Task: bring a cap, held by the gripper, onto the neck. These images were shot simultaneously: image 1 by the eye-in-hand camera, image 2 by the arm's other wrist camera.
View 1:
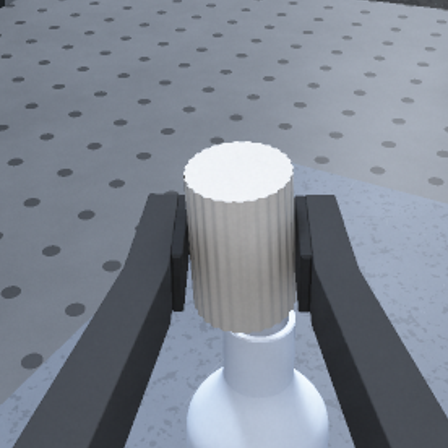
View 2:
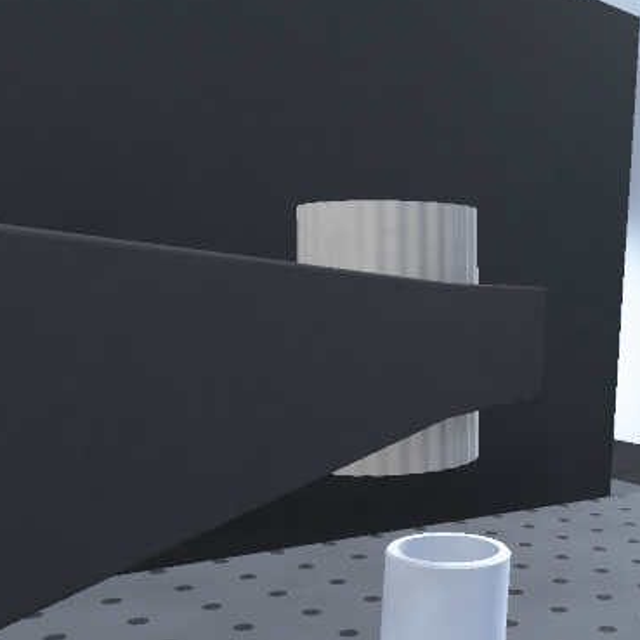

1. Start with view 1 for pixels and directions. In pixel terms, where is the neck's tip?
(259, 316)

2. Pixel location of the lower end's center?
(245, 296)

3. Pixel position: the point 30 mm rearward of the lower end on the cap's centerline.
(238, 174)

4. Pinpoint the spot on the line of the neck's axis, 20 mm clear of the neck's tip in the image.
(260, 240)

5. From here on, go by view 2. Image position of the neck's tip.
(448, 548)

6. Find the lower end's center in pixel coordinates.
(391, 457)

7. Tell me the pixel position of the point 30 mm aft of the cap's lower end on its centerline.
(388, 217)

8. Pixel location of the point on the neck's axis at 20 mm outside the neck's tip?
(458, 398)

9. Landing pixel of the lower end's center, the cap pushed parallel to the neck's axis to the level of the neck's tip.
(384, 560)

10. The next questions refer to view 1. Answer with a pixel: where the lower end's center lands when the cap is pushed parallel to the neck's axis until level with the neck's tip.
(244, 345)

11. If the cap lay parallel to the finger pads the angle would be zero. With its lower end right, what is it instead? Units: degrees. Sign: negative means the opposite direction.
3

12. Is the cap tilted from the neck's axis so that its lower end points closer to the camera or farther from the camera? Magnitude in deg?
Farther, 3°

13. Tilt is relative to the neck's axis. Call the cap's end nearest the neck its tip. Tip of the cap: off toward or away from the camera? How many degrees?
Away, 3°

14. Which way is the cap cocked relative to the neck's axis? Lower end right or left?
Right

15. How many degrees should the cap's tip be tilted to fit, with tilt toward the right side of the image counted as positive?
-3°

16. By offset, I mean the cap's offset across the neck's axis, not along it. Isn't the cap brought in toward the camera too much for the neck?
Yes

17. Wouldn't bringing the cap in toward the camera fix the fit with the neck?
No
